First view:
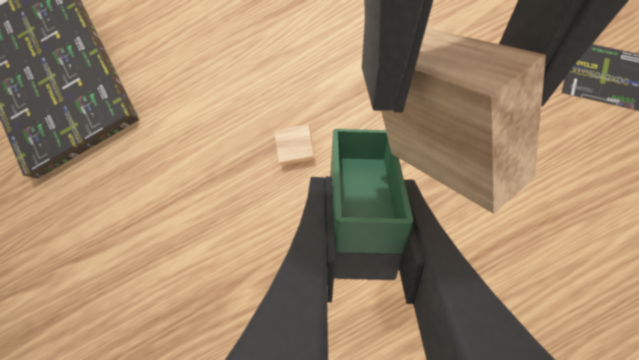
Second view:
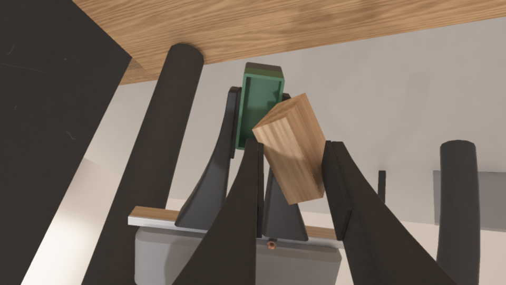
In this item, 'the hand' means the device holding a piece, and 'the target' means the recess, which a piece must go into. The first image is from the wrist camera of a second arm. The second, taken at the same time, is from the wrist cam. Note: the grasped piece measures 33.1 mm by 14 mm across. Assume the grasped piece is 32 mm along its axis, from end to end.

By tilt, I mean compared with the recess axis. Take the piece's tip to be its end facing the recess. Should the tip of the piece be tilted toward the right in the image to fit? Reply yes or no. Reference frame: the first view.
no

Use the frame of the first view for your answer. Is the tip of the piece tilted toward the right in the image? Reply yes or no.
yes
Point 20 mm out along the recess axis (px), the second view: (258, 134)

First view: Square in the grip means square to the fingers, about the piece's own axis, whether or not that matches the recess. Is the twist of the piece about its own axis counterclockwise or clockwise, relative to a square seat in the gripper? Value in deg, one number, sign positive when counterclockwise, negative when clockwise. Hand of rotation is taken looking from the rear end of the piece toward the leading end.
29
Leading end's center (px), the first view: (456, 164)
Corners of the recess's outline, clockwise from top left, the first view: (337, 131), (388, 132), (407, 218), (341, 217)
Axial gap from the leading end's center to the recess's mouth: 4.8 mm

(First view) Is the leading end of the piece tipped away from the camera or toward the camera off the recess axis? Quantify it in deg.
Away, 8°

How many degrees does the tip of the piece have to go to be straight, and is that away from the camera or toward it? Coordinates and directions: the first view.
8°, toward the camera

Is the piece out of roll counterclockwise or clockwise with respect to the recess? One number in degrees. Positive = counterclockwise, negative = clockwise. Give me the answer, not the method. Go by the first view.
35

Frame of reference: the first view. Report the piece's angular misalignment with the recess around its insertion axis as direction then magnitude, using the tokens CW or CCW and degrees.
CCW 35
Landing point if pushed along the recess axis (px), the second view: (304, 127)
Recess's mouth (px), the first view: (368, 169)
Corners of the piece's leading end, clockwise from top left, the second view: (276, 103), (305, 92), (334, 159), (305, 166)
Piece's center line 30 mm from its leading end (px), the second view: (288, 161)
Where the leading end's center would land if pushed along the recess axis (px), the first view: (451, 178)
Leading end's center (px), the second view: (305, 131)
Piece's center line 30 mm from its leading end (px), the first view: (445, 60)
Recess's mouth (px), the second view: (258, 115)
